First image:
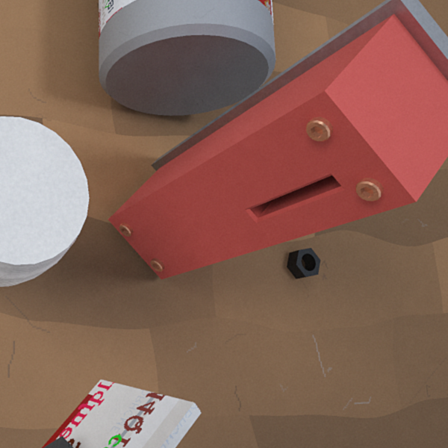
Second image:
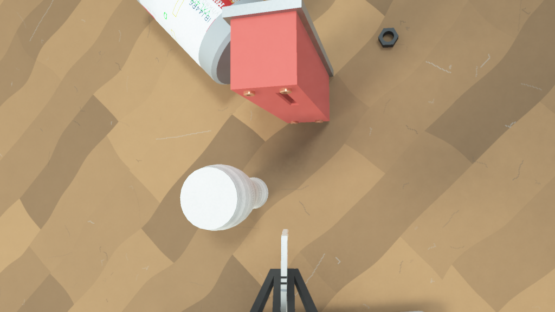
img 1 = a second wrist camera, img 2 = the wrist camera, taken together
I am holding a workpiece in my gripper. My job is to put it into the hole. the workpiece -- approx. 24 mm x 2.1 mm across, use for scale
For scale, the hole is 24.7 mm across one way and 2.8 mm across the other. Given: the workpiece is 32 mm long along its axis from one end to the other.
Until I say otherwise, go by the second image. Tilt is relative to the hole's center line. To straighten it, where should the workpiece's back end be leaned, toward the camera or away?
It should be leaned away from the camera.
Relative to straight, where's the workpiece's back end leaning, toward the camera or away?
It's leaning toward the camera.
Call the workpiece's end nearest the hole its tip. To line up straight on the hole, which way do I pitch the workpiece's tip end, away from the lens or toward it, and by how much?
Toward the lens, 2°
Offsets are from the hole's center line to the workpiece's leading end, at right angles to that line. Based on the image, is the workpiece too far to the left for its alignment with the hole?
Yes
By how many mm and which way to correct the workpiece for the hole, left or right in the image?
1.8 mm right
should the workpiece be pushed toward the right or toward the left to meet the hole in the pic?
toward the right
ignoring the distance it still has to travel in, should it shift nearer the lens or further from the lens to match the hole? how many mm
further from the lens, 6.3 mm
